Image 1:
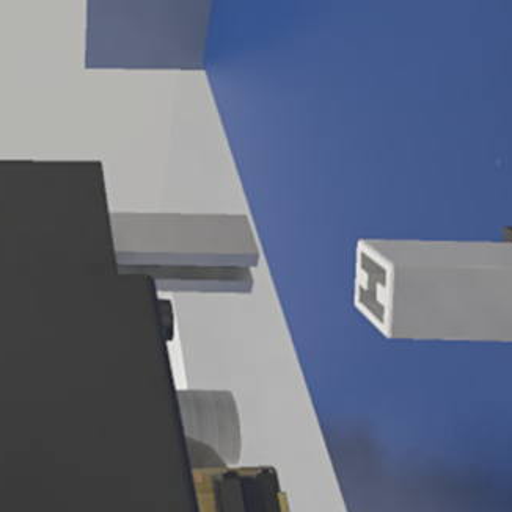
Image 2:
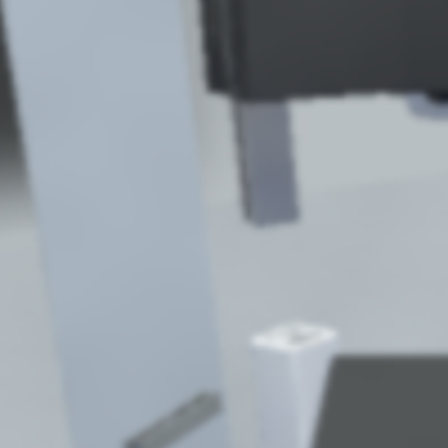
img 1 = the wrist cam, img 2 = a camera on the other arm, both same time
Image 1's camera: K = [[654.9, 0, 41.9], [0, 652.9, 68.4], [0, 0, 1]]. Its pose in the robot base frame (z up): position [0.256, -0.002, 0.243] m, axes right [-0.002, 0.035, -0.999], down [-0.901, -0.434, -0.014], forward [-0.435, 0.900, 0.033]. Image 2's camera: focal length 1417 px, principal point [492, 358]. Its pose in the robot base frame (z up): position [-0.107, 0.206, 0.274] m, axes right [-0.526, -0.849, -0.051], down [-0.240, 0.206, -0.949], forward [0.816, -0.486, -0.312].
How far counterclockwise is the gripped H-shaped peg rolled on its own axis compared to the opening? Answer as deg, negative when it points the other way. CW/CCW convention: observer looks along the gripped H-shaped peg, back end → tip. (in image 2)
-25.8

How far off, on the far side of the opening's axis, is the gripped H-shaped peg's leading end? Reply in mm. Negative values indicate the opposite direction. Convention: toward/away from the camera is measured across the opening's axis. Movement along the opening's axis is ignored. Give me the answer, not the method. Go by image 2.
7.5

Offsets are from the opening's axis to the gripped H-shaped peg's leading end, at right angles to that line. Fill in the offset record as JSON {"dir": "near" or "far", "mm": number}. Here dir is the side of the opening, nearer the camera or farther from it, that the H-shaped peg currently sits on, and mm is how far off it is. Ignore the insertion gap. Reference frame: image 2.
{"dir": "far", "mm": 7.5}
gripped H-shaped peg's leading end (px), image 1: [248, 253]
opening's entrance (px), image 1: [371, 286]
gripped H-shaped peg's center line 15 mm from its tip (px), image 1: [165, 251]
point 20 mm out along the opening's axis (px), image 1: [263, 283]
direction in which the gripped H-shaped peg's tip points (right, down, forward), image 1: [1.00, 0.01, -0.03]
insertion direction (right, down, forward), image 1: [1.00, 0.01, -0.03]
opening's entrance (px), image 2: [293, 335]
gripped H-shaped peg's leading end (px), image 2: [271, 221]
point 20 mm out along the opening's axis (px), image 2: [284, 245]
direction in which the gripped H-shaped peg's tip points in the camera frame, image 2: [0.05, 0.95, 0.31]
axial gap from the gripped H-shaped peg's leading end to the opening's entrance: 23.9 mm
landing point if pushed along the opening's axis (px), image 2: [282, 327]
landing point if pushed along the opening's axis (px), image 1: [383, 256]

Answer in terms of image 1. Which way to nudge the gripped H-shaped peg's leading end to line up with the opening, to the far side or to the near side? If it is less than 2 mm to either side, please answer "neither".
far side
